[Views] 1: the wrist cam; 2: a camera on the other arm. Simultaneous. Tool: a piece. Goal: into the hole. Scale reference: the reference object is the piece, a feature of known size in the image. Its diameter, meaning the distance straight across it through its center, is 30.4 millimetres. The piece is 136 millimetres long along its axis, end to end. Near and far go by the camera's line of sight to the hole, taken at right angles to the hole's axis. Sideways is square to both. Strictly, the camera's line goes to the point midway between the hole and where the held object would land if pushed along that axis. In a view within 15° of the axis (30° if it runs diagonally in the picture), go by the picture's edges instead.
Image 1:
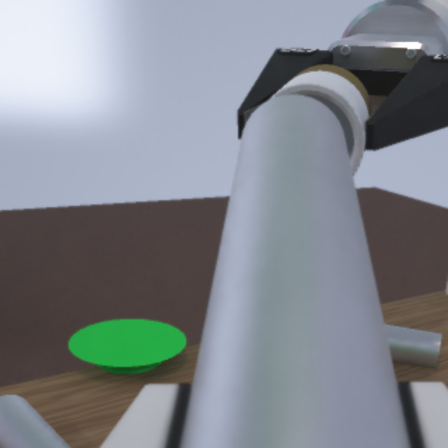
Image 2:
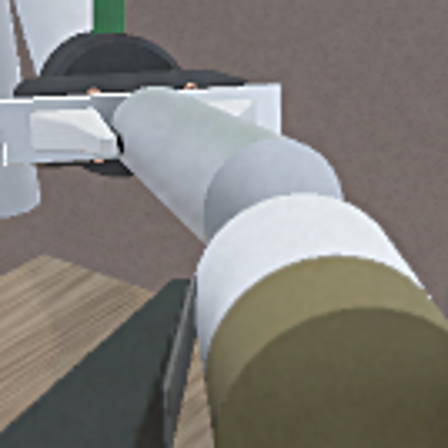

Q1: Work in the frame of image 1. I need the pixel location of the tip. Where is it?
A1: (293, 148)

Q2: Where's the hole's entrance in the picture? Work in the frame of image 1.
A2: (308, 143)

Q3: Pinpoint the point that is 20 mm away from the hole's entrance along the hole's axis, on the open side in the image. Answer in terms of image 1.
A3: (299, 158)

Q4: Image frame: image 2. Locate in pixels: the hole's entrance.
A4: (298, 292)

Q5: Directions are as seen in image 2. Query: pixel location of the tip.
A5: (274, 210)

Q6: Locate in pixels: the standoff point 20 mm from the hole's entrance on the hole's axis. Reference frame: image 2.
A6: (282, 254)

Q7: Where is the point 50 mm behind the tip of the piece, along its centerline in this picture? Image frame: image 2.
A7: (217, 172)

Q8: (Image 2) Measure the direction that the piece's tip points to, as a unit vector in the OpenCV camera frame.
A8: [0.32, 0.20, -0.93]

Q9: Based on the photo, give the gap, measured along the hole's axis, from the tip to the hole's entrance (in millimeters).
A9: 32 mm

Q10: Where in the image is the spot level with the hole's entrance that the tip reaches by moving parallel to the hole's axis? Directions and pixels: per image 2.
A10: (298, 264)

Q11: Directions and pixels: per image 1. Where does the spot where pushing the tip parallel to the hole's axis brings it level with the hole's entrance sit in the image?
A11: (308, 126)

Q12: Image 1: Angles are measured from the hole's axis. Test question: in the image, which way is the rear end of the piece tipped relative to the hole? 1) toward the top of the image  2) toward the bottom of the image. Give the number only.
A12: 2

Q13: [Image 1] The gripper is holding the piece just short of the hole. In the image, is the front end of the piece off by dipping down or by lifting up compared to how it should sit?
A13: up

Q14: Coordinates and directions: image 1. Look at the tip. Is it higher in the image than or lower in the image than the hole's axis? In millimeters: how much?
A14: Higher, 6 mm

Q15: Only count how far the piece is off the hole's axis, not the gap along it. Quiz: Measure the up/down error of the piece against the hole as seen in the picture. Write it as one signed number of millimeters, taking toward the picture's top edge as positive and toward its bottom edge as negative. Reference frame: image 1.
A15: +6 mm

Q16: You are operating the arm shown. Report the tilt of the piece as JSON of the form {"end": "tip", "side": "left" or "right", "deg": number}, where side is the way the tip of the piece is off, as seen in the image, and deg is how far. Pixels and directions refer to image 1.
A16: {"end": "tip", "side": "left", "deg": 9.1}
